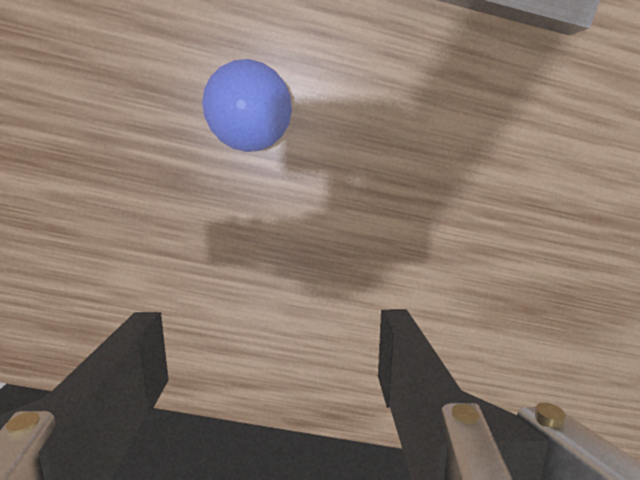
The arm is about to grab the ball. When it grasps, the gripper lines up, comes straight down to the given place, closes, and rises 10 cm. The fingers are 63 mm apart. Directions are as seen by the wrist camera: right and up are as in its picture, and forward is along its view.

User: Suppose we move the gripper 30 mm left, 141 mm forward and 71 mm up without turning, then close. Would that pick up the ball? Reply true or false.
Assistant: false
